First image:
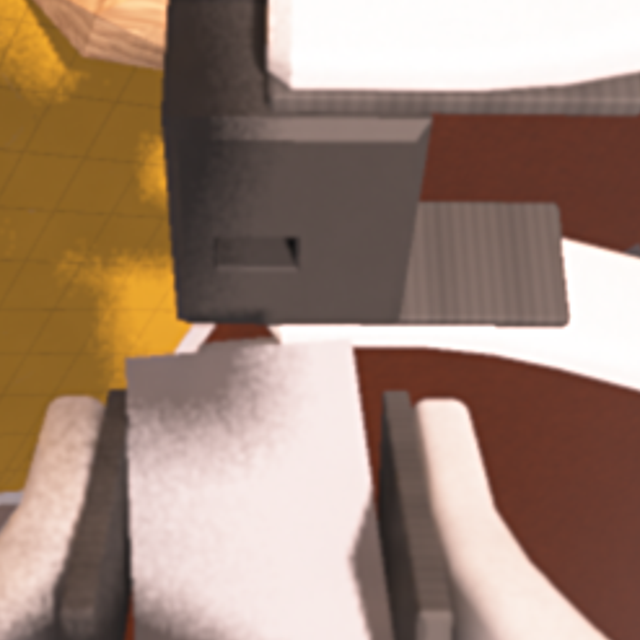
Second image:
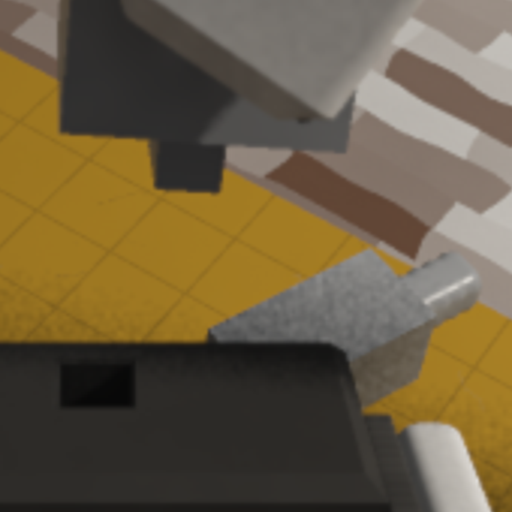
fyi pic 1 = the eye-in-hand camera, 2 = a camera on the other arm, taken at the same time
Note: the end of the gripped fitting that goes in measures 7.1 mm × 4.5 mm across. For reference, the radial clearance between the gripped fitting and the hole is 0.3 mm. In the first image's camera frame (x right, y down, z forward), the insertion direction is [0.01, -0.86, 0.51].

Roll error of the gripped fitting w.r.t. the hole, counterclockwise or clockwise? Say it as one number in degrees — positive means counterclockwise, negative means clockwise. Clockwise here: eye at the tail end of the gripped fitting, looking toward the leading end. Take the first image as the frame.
3
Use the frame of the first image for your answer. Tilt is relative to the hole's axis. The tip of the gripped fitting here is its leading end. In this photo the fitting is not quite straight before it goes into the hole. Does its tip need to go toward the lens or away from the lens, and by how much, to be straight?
Toward the lens, 5°
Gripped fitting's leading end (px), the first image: (239, 354)
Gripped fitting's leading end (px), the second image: (183, 172)
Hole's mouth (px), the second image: (94, 382)
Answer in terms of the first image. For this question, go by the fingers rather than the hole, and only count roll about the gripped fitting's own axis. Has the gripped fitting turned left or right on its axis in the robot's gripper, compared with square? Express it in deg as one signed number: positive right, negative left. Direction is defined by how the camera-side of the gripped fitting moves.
-3
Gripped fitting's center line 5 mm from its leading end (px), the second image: (191, 103)
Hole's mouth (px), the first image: (256, 254)
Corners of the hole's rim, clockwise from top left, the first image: (216, 238), (297, 239), (295, 269), (217, 268)
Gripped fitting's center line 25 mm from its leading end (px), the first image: (261, 607)
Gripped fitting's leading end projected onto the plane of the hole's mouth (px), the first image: (241, 216)
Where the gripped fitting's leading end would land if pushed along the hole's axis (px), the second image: (180, 373)
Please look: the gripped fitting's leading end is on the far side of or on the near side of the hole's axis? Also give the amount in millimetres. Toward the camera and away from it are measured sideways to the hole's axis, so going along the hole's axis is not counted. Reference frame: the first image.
Near side, 6.2 mm
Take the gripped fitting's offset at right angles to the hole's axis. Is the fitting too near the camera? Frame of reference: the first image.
Yes
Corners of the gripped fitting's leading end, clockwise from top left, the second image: (147, 150), (211, 154), (220, 195), (153, 190)
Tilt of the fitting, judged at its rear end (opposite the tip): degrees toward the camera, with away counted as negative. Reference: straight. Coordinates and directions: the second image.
5°
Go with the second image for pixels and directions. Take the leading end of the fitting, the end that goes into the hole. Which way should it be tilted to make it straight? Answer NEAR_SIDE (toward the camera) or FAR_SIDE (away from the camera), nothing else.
NEAR_SIDE
